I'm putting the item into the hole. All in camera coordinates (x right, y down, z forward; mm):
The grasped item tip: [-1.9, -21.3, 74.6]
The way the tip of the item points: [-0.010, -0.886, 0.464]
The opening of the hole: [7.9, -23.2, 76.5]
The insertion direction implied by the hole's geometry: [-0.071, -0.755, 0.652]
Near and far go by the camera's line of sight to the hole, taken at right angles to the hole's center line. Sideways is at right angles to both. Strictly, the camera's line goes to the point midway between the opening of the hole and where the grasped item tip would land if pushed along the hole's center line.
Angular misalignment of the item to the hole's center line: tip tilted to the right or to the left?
right
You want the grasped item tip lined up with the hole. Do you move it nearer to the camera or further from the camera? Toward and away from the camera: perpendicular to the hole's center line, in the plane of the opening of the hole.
further
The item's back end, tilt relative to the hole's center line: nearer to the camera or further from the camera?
further
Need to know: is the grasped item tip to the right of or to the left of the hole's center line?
left
